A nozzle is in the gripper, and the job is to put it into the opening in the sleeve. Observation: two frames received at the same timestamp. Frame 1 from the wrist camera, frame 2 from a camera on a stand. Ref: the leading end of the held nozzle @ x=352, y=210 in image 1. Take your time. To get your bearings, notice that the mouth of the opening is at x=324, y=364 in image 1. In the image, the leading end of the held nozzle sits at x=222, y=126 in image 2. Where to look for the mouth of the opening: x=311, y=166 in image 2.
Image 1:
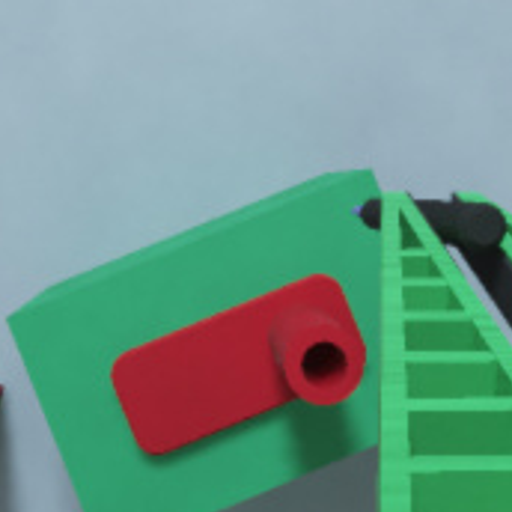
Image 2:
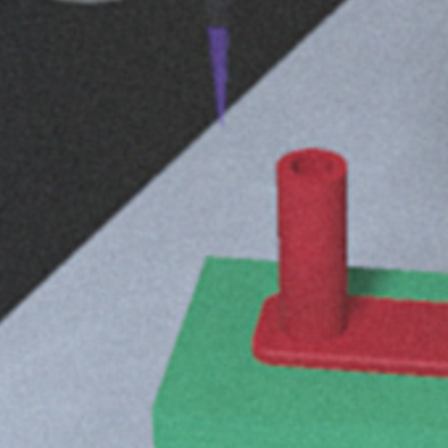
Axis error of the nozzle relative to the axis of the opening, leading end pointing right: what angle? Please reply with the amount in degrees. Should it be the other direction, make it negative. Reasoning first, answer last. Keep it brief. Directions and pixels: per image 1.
Leading end at x=352, y=210
50 mm back along its center line: x=395, y=216
If it were straight, that would be at x=395, y=216
The difference has a component of 0.0 px left
At about 5.53 px/mm, that's 0.0 / 5.53 = 0.0 mm
Its back end leans asin(0.0 / 50) = 0° that way
So: 0
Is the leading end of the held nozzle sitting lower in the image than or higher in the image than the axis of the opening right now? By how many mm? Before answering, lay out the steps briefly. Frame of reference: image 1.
Leading end at x=352, y=210, opening at x=324, y=364
Gap along the axis ≈ 31.4 mm
Pushed straight in, it lands at x=333, y=208
Its miss has a component of 156.5 px up in the image
Scale that way ≈ 3.98 px/mm
Offset = 156.5 / 3.98 = 39.3 mm
So: Higher, 39.3 mm
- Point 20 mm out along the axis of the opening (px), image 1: x=335, y=378
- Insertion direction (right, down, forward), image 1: [-0.03, 0.03, 1.00]
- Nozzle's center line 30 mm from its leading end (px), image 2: x=217, y=21
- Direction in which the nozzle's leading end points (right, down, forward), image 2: [-0.05, 0.85, 0.53]
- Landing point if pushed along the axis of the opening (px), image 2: x=226, y=229
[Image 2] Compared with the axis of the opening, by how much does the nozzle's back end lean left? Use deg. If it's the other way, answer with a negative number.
0
